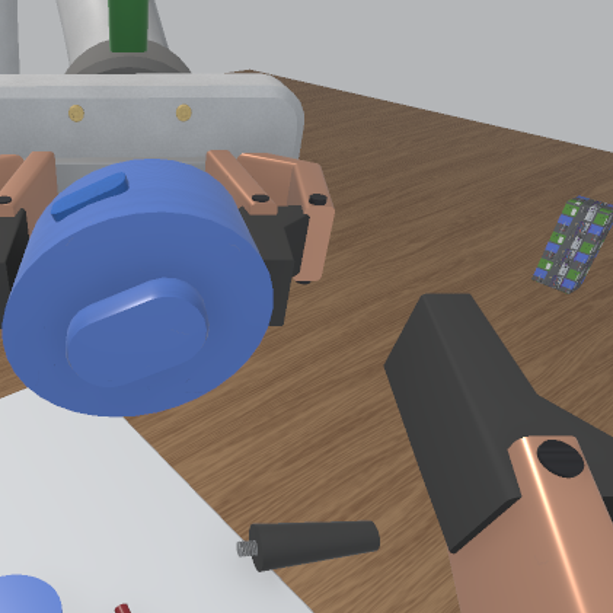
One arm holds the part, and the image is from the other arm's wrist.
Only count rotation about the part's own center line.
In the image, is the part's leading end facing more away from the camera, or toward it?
Toward
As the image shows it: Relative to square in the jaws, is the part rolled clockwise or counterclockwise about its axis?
Counterclockwise
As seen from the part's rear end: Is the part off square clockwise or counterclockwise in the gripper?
Clockwise
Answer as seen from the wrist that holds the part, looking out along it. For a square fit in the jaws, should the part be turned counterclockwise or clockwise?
Counterclockwise
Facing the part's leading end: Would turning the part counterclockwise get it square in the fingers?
No
